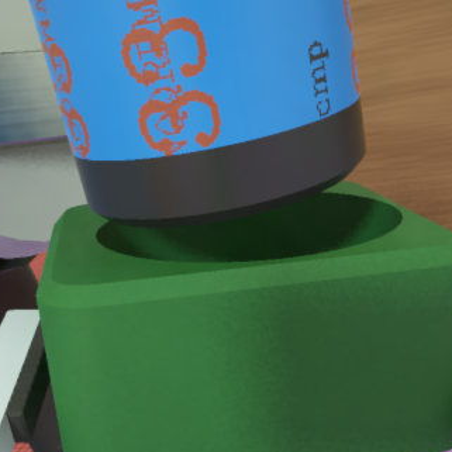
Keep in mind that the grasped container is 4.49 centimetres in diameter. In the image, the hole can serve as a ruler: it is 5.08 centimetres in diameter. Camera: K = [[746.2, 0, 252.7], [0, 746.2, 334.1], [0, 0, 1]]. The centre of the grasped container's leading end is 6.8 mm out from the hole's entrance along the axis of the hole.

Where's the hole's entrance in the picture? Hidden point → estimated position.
(248, 220)

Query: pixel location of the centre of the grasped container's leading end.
(228, 183)

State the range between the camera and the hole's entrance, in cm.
12.7 cm

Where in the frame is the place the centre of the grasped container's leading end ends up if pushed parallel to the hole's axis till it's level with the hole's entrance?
(231, 225)

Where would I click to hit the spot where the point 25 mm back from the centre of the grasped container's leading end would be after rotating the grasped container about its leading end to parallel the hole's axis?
(216, 14)

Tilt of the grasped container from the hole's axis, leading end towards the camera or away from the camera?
Away

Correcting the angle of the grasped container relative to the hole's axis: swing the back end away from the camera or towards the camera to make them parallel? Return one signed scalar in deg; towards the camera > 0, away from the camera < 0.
-4

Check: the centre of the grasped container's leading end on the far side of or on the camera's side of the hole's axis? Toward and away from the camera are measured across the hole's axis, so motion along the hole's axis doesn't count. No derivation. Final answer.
Camera's side

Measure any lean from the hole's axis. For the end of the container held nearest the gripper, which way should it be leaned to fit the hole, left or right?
right
